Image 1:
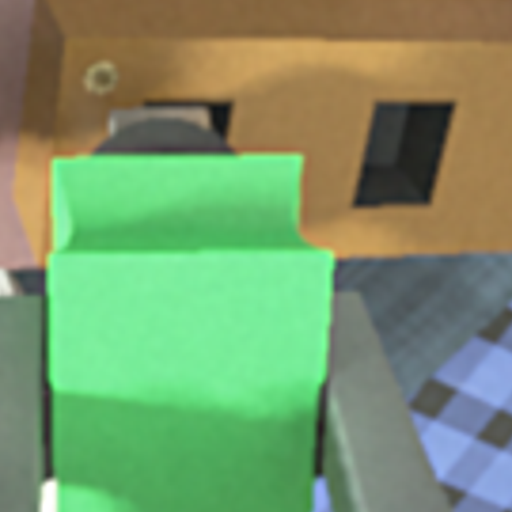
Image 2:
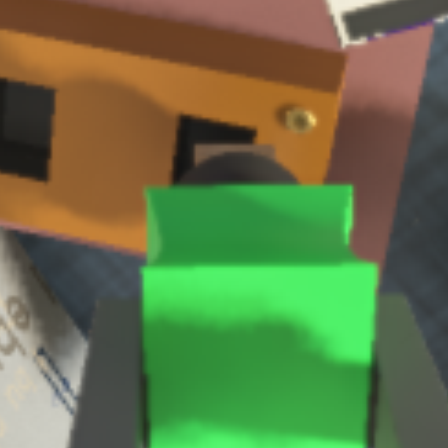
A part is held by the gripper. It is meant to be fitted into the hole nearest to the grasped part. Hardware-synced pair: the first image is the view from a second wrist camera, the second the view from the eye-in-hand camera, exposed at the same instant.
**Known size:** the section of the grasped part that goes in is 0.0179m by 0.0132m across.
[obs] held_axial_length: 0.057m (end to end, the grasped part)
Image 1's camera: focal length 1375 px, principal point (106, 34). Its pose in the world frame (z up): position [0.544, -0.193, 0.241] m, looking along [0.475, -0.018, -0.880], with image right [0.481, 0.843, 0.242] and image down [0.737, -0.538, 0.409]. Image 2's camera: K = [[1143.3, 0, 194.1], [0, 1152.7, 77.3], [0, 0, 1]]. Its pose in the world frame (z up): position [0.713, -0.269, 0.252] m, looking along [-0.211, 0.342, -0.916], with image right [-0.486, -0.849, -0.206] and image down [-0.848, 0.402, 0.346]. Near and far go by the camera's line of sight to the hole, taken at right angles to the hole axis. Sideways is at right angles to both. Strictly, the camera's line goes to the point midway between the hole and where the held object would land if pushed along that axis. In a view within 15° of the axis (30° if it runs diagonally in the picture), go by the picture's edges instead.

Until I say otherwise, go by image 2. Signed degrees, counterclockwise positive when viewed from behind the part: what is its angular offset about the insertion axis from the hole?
+7

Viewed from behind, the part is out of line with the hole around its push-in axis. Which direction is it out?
Counterclockwise

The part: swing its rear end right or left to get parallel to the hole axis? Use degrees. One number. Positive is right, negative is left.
-13

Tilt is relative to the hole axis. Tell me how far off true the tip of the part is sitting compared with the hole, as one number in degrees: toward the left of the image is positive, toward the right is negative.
13°

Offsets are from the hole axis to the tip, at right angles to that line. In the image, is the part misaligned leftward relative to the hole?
No

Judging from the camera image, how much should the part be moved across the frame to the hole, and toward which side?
4.8 mm toward the left
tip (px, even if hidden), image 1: (157, 163)
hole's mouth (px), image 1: (180, 157)
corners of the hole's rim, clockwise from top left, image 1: (143, 100), (234, 100), (215, 211), (127, 213)
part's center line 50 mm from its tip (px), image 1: (181, 384)
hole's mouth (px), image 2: (211, 169)
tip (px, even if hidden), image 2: (233, 189)
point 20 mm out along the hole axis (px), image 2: (186, 223)
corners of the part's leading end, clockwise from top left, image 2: (196, 144), (271, 143), (269, 233), (196, 234)
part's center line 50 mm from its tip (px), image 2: (252, 375)
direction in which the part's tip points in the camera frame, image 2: [-0.02, -0.39, 0.92]
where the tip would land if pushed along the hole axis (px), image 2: (236, 180)
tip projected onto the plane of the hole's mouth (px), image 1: (150, 151)

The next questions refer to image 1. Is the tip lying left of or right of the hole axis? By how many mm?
left, 3.3 mm

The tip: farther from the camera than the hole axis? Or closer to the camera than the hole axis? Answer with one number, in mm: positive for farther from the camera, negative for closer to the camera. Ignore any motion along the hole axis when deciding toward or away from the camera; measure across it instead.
-3.6

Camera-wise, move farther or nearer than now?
Farther
